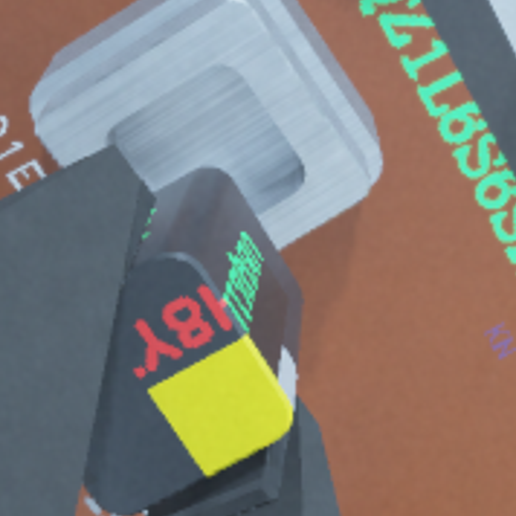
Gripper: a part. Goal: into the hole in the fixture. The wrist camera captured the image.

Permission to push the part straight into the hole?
Not yet. Tilt the part's tail end 4° right and 5° away from the camera, pivoting on its leading end. Twist it 3° counterclockwise, as seen from its tail end. Then slide it straight in.

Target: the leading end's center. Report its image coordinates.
[188, 276]

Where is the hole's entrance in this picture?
[206, 159]

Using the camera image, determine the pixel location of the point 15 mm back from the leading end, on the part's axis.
[167, 335]

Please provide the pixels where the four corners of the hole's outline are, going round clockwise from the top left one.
[93, 138], [227, 54], [315, 180], [187, 259]

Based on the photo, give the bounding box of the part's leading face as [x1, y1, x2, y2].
[58, 154, 314, 391]

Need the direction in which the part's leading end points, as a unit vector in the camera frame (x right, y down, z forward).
[-0.07, -0.29, 0.96]

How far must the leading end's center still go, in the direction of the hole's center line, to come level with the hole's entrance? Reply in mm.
32 mm

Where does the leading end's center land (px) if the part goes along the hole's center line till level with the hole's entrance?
[206, 162]
